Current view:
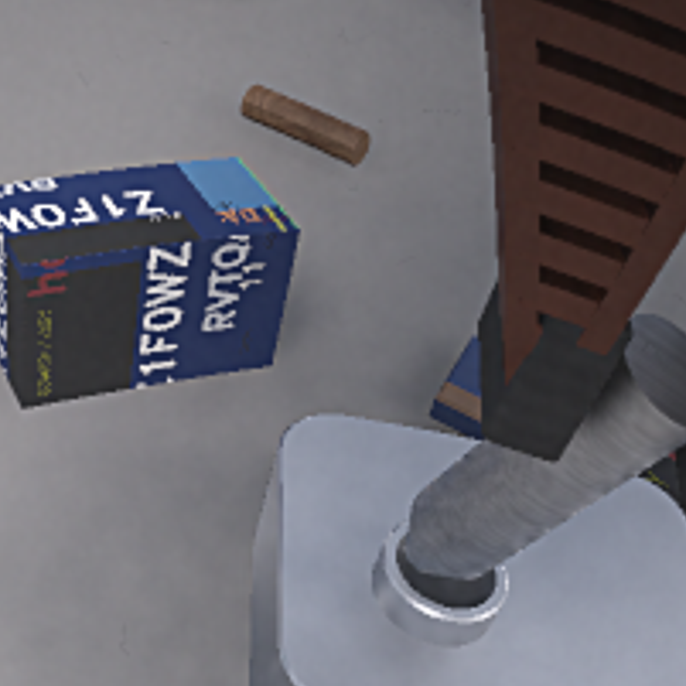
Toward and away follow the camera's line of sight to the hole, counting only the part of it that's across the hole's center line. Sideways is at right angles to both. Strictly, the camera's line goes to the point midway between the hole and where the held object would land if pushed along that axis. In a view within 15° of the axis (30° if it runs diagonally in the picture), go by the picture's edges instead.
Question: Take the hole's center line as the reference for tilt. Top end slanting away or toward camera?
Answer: toward

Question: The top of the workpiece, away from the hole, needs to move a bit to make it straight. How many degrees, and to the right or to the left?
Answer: 18° to the left

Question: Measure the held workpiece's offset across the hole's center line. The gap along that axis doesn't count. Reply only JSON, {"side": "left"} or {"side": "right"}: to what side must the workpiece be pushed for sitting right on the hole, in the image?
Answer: {"side": "right"}

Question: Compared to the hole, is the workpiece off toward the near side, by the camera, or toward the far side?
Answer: Toward the near side, 3.7 mm.

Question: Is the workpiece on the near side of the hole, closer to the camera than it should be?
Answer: Yes
